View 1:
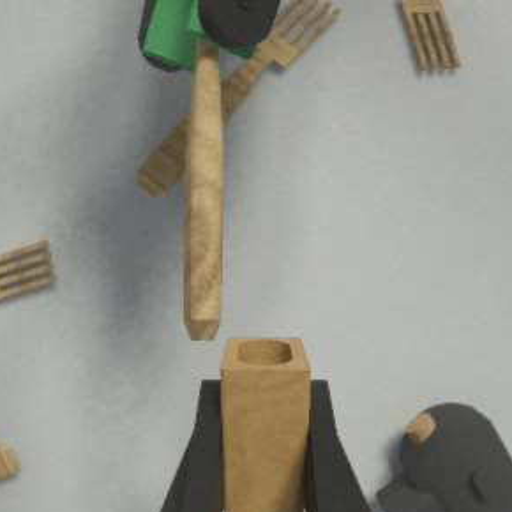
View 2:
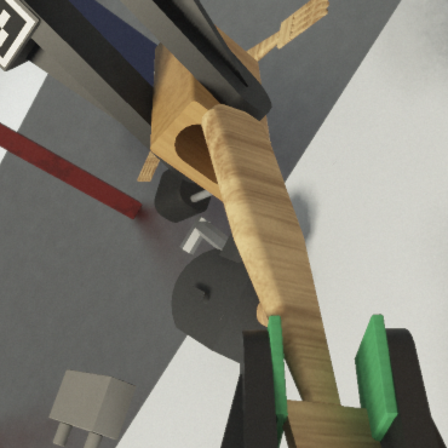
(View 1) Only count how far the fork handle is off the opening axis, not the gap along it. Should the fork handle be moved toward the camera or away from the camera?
away from the camera

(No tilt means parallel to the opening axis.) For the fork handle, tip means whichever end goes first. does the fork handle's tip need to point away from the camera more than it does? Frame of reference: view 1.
yes

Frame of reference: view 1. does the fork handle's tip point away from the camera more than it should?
no

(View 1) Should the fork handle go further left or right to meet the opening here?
right

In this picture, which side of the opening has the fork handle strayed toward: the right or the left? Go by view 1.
It has strayed toward the left.

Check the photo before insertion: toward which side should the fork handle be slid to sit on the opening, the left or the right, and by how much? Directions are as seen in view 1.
The right, 12.8 mm
